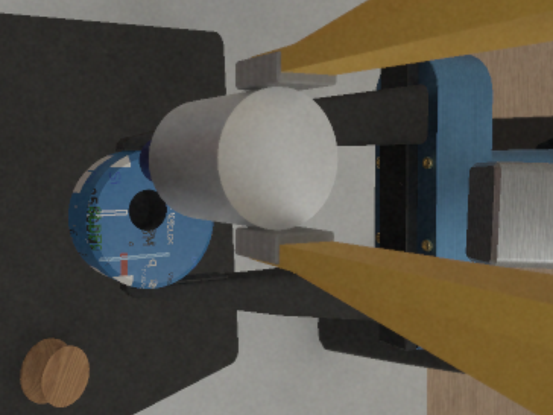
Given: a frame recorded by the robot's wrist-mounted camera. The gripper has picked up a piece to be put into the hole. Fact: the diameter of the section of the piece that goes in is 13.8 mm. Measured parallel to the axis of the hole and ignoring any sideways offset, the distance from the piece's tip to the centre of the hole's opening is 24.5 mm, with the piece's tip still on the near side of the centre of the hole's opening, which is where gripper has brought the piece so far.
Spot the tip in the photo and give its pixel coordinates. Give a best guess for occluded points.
[159, 160]

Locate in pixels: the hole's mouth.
[148, 210]

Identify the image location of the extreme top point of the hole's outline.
[149, 189]

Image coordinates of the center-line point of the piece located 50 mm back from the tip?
[245, 159]

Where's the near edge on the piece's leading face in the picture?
[139, 158]

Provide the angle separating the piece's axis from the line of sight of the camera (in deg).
24°

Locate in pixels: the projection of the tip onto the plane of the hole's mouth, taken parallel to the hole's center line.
[129, 160]

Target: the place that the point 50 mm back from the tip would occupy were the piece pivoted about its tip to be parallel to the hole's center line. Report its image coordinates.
[245, 160]

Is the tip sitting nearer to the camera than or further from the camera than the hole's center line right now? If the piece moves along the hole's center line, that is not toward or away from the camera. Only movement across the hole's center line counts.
Nearer

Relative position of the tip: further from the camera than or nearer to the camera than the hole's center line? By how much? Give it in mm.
Nearer, 8.2 mm
